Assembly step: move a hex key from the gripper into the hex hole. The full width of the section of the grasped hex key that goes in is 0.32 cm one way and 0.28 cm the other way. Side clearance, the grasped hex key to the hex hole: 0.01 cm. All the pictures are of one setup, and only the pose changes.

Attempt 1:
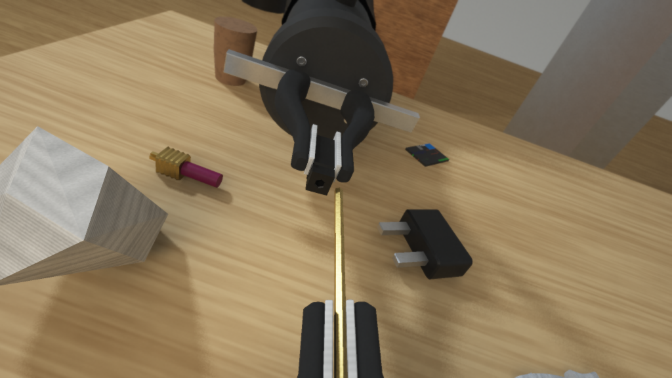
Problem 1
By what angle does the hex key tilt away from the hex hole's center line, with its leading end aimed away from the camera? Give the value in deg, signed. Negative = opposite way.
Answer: 0.0

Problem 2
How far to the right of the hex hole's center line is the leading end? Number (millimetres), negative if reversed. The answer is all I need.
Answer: 7.1

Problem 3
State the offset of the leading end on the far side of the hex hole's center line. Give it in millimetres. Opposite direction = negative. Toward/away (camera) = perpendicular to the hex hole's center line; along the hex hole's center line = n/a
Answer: 2.6

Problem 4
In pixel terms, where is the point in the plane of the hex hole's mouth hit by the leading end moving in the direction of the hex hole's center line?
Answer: [338, 189]

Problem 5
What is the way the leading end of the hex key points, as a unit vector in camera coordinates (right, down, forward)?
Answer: [0.00, -0.63, 0.78]

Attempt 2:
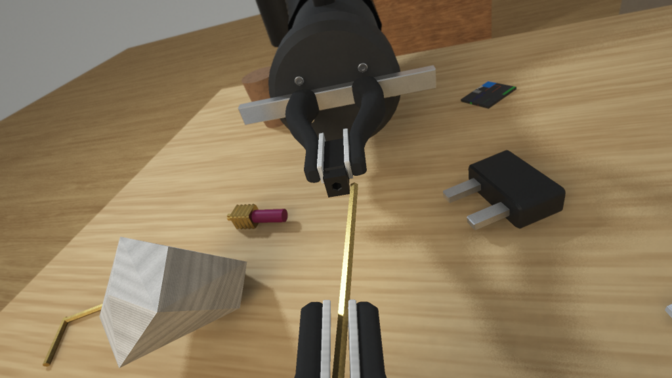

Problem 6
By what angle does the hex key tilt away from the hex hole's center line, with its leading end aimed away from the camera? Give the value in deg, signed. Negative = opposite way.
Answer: -2.8

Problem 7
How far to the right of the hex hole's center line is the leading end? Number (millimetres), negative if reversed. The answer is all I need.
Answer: 6.6

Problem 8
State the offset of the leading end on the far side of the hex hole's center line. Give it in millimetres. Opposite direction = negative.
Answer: -1.4

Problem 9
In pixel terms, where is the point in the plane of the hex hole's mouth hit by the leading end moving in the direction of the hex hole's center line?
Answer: [354, 183]

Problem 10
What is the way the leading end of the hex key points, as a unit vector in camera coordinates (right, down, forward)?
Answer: [0.09, -0.67, 0.74]

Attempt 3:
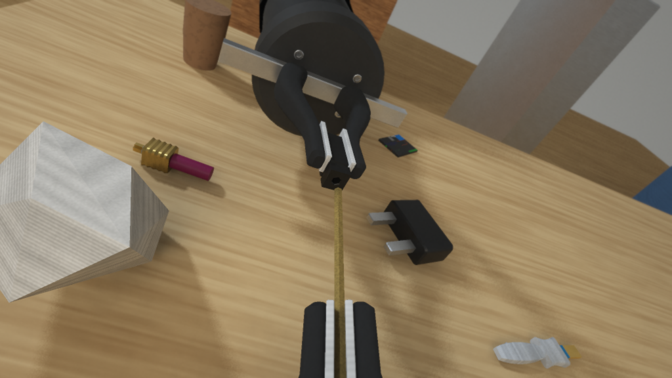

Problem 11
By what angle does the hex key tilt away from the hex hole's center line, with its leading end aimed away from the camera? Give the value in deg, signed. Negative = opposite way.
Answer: 4.2

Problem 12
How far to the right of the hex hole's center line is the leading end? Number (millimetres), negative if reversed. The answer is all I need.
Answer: 0.0

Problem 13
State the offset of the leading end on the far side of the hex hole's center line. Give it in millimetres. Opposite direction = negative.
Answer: 0.1

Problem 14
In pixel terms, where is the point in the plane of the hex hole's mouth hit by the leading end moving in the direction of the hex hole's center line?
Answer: [336, 181]

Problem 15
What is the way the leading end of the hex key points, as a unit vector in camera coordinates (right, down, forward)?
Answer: [0.00, -0.63, 0.78]

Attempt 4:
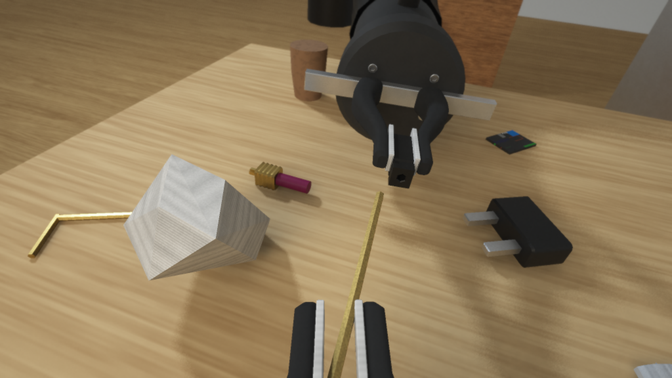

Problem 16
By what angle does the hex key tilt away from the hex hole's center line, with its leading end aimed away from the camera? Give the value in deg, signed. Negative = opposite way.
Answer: 1.2

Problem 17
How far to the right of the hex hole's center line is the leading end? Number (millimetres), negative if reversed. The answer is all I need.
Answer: -8.2

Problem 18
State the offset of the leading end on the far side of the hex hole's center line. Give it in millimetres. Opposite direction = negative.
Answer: -1.4

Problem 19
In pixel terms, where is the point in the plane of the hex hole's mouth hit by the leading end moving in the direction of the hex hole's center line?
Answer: [380, 175]

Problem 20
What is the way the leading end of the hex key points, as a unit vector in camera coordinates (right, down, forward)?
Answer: [0.25, -0.60, 0.76]

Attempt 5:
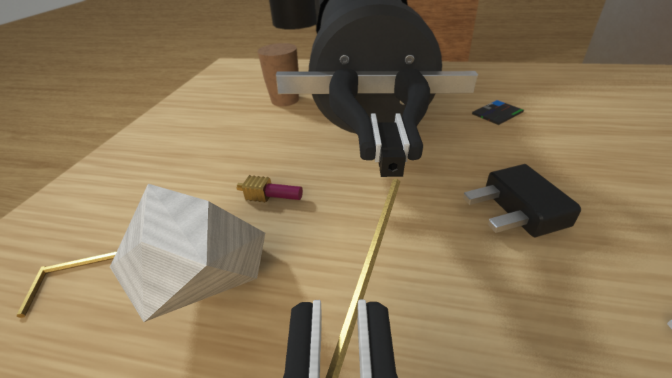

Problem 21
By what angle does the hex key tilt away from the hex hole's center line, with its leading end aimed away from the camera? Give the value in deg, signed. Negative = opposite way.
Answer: -2.4

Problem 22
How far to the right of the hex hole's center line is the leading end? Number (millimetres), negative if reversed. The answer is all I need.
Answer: 0.1

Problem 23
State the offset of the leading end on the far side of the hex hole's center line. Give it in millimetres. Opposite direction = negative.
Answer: -0.1

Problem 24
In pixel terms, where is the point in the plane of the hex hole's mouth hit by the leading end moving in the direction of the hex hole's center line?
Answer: [393, 167]

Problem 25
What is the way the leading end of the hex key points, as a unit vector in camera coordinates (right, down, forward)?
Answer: [0.33, -0.69, 0.64]
